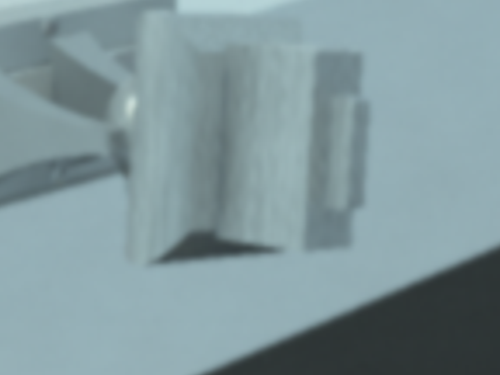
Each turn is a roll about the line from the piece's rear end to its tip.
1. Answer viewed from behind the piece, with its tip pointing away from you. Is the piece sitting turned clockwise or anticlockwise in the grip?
anticlockwise
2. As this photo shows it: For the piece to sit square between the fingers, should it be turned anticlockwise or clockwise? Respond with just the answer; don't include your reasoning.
anticlockwise
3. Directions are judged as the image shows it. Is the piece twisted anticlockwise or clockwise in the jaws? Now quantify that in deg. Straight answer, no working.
9 degrees clockwise
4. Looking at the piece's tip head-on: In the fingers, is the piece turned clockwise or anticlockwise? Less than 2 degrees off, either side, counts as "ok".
clockwise
